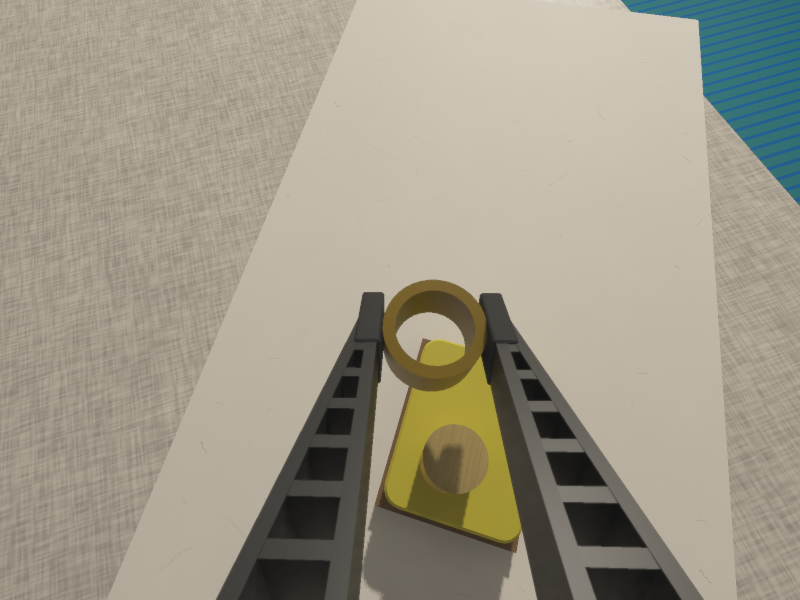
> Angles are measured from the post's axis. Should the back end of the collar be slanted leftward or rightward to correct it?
It should be slanted leftward.

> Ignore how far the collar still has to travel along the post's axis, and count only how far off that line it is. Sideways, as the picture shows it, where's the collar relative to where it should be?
Too far left

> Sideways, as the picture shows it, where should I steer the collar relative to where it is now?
Further right

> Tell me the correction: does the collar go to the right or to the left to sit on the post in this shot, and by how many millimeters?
To the right, 8 millimeters

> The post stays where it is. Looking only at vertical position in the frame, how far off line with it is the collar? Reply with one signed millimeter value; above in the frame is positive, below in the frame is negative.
+30 mm

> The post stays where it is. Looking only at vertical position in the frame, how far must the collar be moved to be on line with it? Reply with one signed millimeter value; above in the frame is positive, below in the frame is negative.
-30 mm

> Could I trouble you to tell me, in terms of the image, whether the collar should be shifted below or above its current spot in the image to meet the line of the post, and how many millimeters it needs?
Below, 30 mm
